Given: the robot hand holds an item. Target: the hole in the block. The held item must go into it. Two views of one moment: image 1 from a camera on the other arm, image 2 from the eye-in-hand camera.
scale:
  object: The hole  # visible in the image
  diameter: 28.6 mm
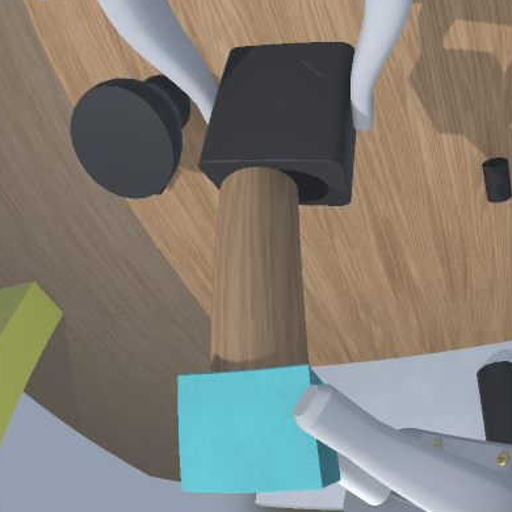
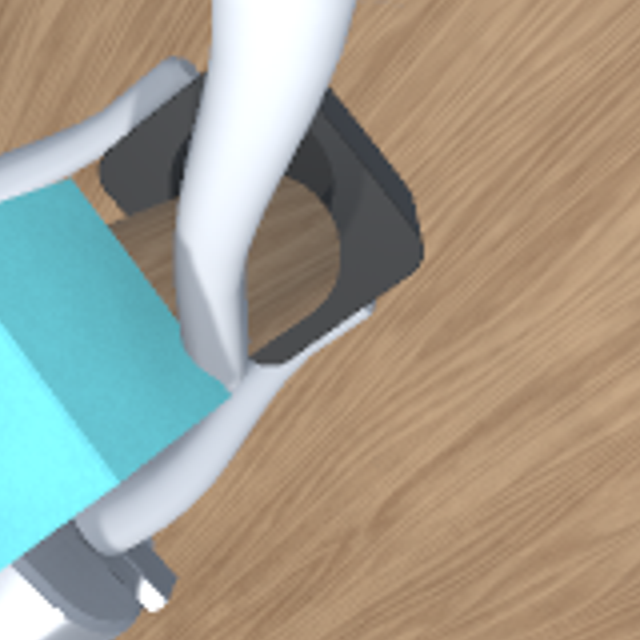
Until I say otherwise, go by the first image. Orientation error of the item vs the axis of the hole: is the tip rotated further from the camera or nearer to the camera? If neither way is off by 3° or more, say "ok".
Further
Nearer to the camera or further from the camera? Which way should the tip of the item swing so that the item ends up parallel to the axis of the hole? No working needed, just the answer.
Nearer
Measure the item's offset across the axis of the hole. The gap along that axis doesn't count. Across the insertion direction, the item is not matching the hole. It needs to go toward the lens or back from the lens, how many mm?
Back from the lens, 1.2 mm.
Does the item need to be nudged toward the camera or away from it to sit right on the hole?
Away from it
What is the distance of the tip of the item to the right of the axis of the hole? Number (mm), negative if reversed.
-10.8
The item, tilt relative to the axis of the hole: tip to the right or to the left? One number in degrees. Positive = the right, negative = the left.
-6
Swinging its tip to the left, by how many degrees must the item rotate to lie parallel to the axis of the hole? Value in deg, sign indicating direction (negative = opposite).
-6
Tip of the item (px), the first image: (258,193)
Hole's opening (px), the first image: (290,187)
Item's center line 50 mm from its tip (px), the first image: (258,330)
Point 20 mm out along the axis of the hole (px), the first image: (283,240)
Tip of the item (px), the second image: (264,249)
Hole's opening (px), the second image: (251,186)
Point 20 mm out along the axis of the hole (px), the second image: (240,206)
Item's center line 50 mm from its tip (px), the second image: (123,323)
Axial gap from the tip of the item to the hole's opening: 4.5 mm
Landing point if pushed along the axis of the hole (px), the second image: (266,244)
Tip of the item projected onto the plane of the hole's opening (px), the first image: (260,181)
